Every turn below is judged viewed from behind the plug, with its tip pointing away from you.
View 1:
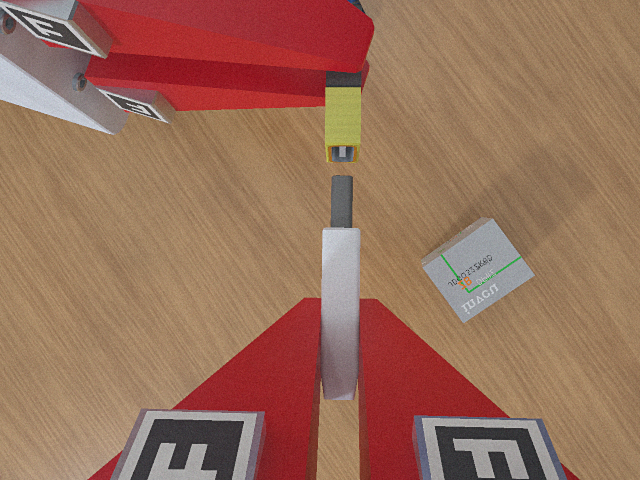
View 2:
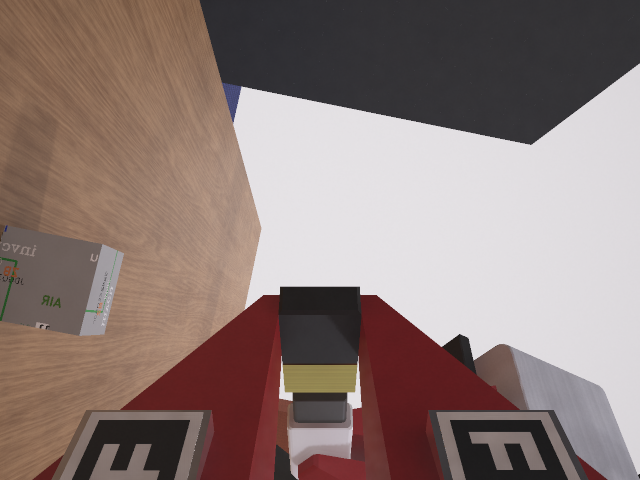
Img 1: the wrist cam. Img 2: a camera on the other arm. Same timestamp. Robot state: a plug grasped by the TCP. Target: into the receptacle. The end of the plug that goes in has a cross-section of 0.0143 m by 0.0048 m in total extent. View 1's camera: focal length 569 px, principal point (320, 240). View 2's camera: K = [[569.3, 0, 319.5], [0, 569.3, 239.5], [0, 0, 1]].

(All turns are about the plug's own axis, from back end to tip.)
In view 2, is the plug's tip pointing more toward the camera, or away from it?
Toward
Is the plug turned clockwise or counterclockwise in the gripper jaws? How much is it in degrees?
0.0 deg
